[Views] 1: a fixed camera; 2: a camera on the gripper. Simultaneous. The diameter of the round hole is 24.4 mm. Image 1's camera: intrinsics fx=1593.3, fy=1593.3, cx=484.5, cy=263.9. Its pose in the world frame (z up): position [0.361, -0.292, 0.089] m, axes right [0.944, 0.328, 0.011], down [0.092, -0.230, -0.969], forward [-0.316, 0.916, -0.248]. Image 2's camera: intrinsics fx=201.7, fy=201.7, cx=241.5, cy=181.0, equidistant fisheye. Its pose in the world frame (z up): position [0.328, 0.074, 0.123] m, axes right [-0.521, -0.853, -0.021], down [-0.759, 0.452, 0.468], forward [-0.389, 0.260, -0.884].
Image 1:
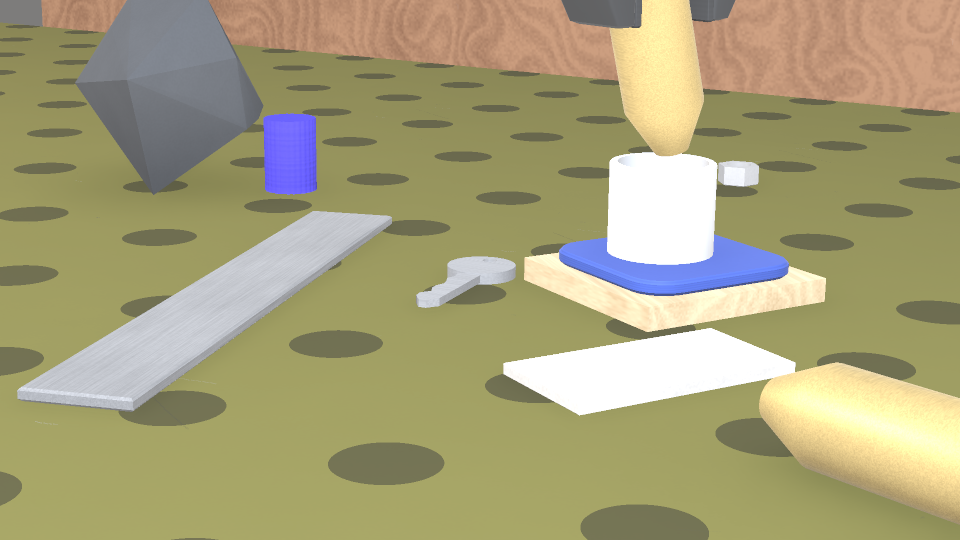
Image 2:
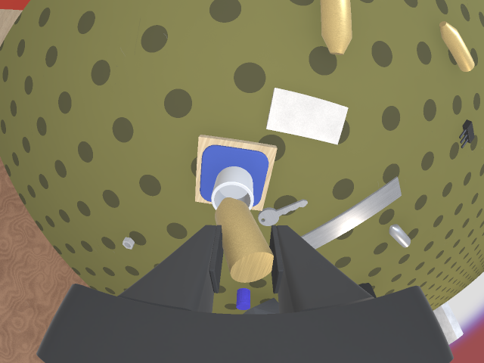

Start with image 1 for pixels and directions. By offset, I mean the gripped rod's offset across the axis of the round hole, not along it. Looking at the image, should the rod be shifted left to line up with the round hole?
Yes
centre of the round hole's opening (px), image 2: [232, 200]
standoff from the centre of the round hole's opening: 3.1 mm
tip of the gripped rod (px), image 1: [671, 149]
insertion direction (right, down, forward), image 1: [-0.01, 0.97, 0.25]
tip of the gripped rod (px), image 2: [227, 203]
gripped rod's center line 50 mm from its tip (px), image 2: [250, 260]
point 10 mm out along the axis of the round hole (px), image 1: [664, 124]
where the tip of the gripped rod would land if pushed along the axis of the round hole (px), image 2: [228, 200]
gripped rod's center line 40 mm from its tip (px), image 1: [647, 7]
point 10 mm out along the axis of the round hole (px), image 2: [231, 209]
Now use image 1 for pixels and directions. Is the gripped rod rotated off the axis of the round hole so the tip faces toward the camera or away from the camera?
away
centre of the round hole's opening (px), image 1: [663, 161]
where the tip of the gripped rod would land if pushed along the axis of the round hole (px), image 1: [670, 160]
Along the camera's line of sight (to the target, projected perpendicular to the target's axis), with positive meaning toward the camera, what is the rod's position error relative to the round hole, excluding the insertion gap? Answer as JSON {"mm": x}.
{"mm": -1.9}
